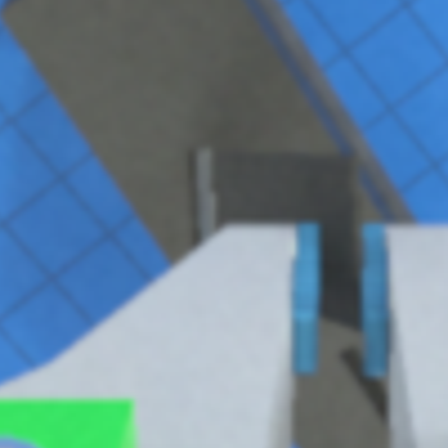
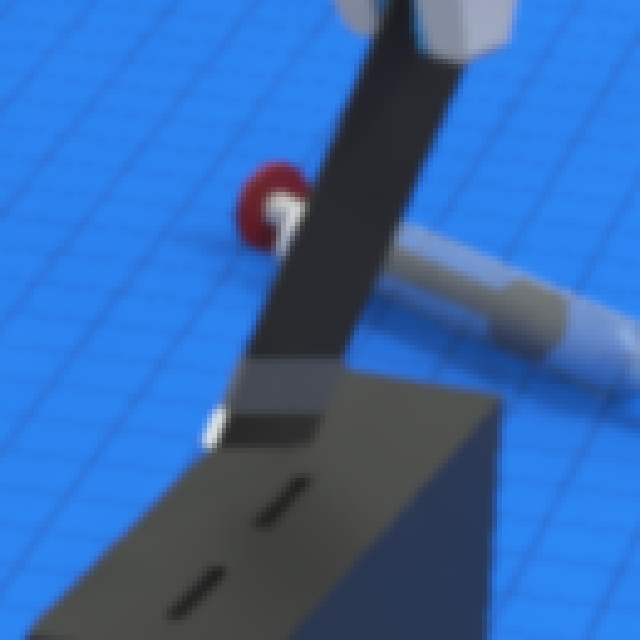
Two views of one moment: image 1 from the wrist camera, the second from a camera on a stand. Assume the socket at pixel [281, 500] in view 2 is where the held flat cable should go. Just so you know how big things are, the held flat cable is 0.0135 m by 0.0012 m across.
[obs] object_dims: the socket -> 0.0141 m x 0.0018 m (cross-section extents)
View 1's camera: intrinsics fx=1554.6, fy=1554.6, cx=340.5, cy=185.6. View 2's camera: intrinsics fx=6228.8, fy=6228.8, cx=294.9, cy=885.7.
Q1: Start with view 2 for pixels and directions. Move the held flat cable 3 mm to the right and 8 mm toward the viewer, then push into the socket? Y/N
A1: No. Swing the held flat cable's rear end 18° to the left, pivoting on its tip. Twist it 31° anticlockwise, as seen from its rear end. Then make that move, and guide it straight in.
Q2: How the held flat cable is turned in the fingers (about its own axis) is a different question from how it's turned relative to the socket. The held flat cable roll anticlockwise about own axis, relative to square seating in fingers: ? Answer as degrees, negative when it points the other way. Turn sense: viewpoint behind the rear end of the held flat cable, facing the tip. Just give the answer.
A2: 3
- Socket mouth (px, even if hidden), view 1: [267, 230]
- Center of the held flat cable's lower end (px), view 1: [196, 211]
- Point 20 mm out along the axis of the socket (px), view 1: [278, 290]
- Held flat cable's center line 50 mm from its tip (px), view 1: [341, 240]
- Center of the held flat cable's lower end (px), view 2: [257, 443]
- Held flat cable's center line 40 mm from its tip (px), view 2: [404, 89]
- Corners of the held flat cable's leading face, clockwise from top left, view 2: [204, 441], [303, 440], [310, 446], [211, 447]
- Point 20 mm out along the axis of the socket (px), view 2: [290, 309]
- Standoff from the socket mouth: 3 mm
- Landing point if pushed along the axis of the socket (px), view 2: [256, 467]
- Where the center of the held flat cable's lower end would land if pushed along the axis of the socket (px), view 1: [196, 204]
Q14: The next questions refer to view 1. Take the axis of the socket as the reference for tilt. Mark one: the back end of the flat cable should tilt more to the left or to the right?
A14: left
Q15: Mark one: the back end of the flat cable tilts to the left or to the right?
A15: right
